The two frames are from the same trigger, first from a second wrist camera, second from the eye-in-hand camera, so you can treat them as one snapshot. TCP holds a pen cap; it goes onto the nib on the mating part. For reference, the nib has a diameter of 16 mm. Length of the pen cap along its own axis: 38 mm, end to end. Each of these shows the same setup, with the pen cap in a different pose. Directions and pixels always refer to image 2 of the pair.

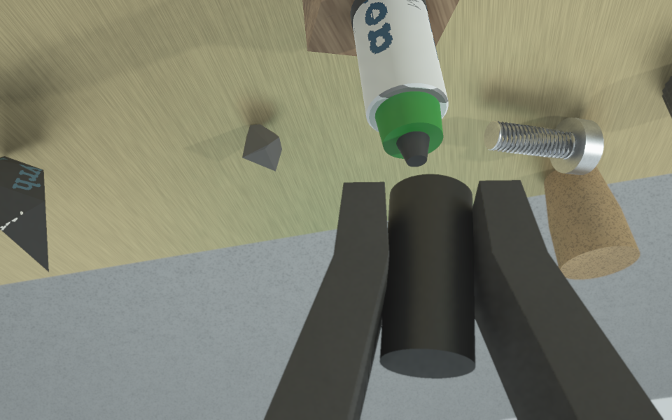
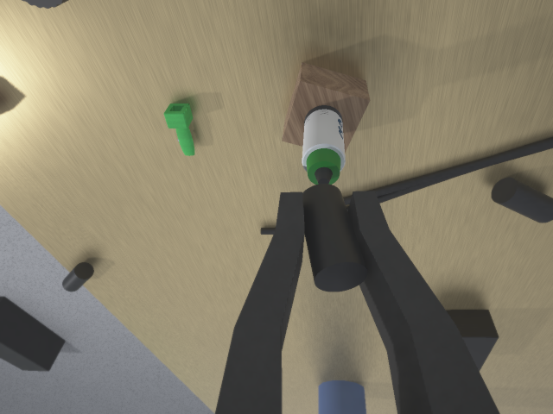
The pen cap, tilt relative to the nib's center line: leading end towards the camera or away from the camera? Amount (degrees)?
2° towards
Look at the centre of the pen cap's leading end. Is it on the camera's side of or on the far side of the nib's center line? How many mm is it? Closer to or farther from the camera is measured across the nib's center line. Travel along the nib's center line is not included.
0.7 mm to the far side

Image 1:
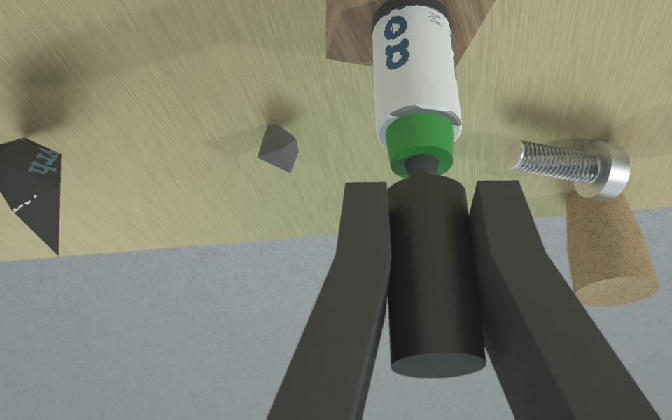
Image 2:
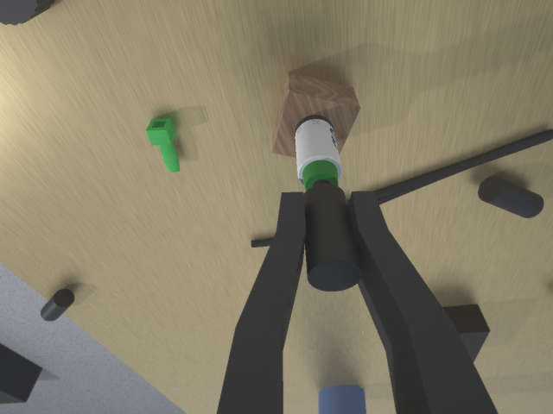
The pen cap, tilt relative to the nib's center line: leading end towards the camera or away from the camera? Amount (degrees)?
0°
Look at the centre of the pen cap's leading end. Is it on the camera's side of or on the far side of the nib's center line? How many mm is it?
0.0 mm
